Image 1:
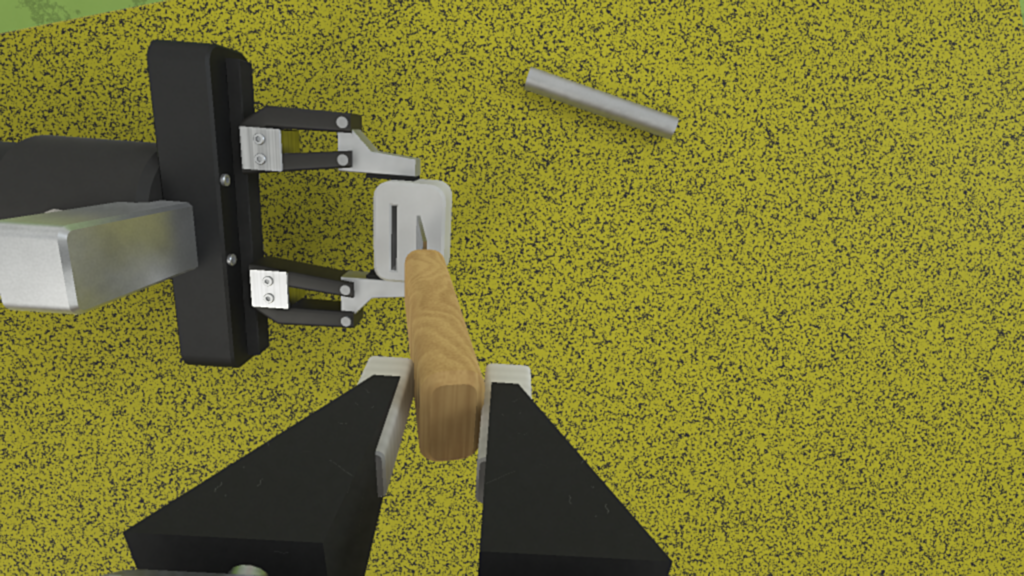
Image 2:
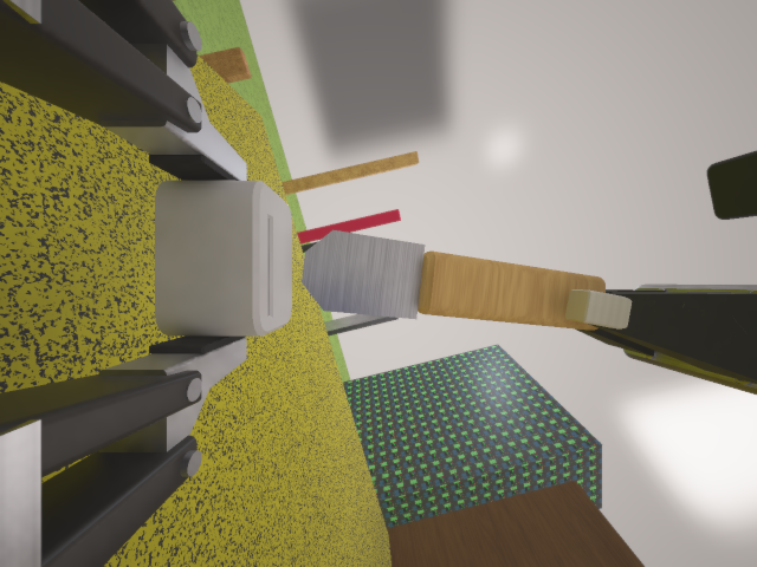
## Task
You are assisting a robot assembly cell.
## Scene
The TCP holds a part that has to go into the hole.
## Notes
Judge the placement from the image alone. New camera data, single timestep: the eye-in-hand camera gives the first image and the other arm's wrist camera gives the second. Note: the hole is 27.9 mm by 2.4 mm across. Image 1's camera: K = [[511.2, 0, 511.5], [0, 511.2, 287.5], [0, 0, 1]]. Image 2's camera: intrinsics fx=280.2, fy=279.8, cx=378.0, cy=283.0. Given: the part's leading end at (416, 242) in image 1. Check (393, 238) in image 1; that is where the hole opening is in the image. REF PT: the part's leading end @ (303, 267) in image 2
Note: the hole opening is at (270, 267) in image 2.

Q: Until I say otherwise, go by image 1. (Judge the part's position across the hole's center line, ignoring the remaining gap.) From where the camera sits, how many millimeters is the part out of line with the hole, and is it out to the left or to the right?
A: 10.8 mm, to the right
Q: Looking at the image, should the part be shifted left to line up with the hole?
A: Yes
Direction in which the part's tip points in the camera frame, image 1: [-0.23, -0.39, 0.89]
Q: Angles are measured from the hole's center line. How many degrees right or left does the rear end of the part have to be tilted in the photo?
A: 12.8° left.
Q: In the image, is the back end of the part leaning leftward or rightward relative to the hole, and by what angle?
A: Rightward, 12.8°
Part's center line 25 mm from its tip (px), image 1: (420, 263)
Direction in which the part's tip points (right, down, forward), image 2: [-0.97, -0.11, -0.24]
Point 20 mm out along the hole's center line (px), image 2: (340, 267)
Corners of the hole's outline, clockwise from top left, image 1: (391, 205), (396, 205), (396, 270), (390, 270)
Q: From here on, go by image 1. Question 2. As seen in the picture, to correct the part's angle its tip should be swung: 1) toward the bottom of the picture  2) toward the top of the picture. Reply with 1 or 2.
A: 1
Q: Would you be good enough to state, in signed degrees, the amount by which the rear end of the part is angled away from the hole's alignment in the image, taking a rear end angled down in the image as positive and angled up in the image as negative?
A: +7.5°
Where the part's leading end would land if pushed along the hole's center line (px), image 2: (283, 267)
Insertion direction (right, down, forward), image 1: [-0.01, -0.27, 0.96]
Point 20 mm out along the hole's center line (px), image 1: (382, 248)
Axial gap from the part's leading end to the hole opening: 6.5 mm
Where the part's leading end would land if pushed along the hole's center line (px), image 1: (419, 239)
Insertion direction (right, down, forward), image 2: [-1.00, 0.00, 0.00]
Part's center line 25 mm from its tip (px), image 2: (377, 276)
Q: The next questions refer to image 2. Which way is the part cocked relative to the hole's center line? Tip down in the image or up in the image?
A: Up
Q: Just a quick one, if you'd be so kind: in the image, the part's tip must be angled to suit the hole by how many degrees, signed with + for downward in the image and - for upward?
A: +7.4°
